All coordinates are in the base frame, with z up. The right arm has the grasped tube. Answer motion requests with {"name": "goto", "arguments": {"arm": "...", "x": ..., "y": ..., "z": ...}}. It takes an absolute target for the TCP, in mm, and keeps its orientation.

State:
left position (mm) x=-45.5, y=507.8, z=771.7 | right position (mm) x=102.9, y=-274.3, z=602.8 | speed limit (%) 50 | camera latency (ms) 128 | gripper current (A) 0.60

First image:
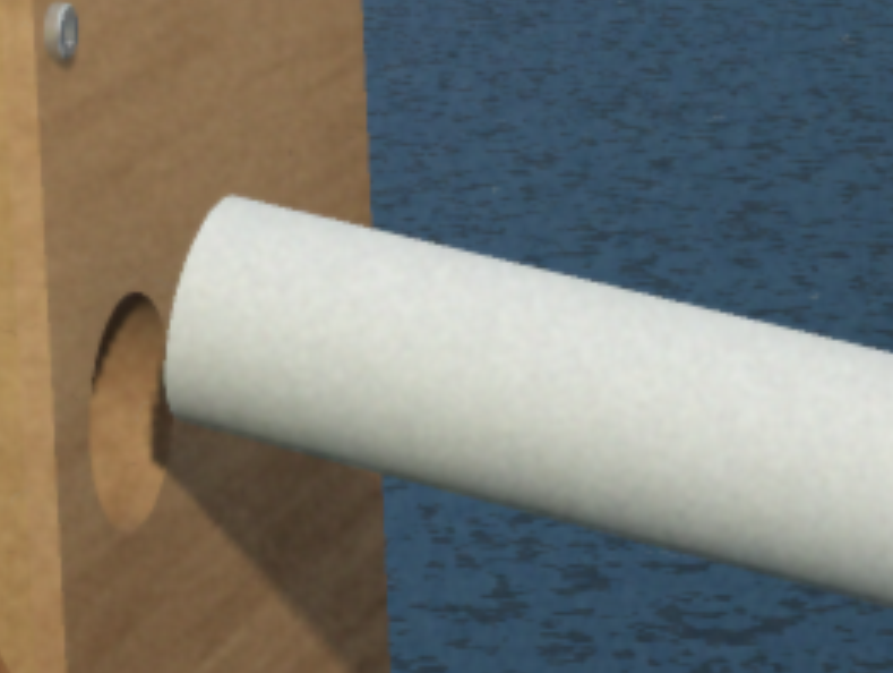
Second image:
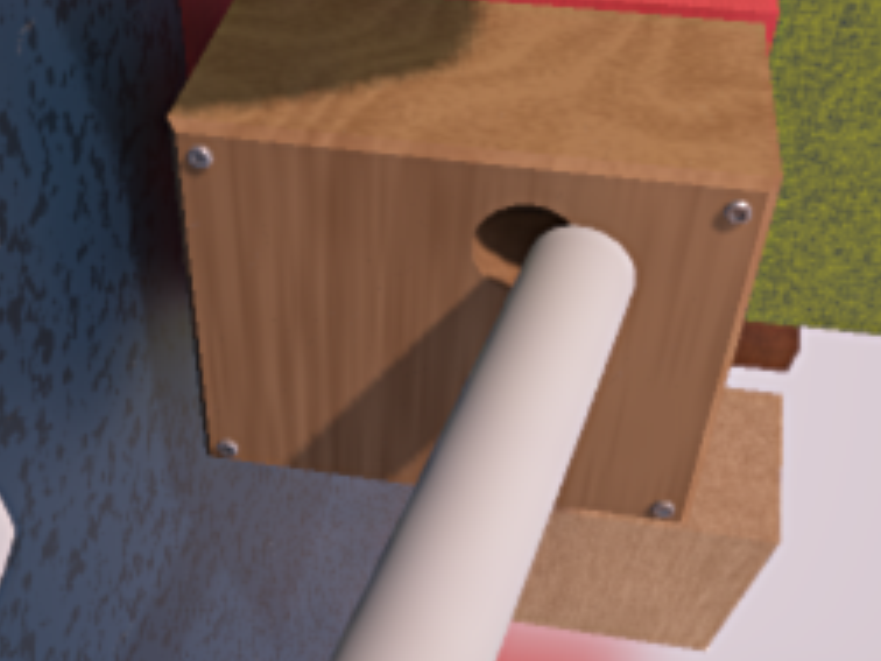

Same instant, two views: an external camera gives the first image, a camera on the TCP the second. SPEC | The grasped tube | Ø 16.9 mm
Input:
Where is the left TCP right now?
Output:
x=-45.5, y=507.8, z=771.7
